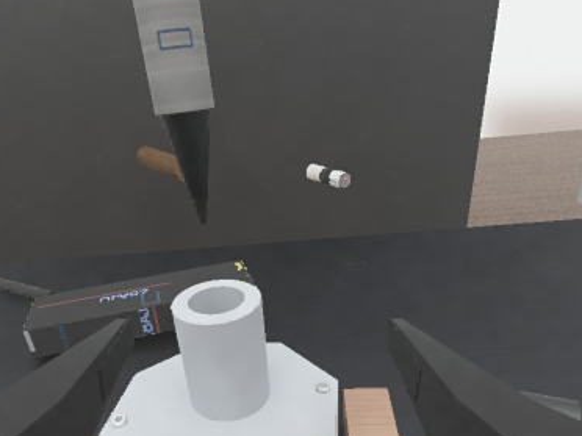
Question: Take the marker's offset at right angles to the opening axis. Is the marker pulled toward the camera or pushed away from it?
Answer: pushed
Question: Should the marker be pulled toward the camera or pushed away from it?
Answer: pulled
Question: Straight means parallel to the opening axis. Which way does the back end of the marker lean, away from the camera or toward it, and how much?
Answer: Away from the camera, 5 degrees.
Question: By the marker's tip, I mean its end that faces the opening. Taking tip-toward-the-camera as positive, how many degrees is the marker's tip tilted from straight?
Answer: 5 degrees
